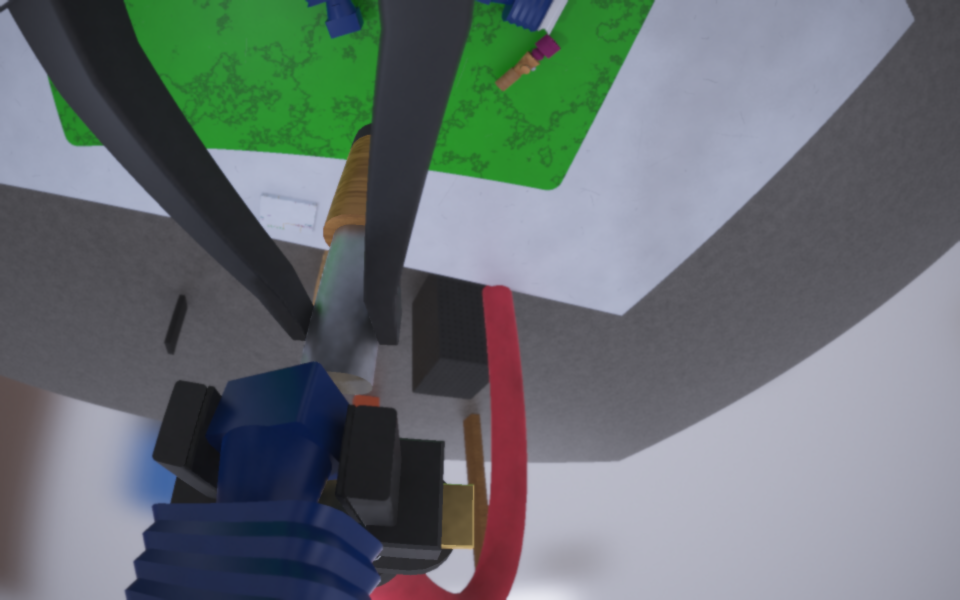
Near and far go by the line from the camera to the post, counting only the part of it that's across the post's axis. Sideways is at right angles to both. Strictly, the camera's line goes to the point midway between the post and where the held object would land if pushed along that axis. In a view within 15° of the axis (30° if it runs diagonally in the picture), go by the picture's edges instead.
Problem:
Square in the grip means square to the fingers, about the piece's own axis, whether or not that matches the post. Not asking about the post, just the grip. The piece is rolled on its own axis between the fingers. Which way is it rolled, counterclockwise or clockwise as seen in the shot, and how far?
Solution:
Counterclockwise, 22.7°
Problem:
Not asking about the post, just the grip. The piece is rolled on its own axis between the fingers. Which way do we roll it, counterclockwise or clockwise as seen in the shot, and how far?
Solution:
Clockwise, 22.7°
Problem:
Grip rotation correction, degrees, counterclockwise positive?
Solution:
-22.7°
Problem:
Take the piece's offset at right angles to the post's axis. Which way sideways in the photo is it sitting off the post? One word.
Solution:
left
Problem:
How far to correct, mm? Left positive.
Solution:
-9.4 mm
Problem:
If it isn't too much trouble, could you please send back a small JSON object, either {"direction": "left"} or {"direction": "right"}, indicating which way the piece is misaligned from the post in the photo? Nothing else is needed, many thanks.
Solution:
{"direction": "left"}
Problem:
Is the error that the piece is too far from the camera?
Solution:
No
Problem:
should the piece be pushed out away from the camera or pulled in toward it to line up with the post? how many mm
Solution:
pushed out away from the camera, 5.1 mm
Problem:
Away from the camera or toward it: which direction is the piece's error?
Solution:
Toward the camera.
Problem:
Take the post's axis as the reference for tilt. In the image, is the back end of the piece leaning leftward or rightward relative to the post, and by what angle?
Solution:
Leftward, 3.6°
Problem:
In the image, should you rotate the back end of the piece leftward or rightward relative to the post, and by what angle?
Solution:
Rightward, 3.6°
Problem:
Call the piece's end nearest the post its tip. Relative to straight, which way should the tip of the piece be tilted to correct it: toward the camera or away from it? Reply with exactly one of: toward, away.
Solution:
toward
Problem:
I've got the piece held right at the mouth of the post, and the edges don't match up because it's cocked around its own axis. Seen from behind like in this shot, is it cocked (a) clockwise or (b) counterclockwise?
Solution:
b
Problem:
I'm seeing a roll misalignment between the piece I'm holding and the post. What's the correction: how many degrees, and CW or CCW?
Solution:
22.5° CW
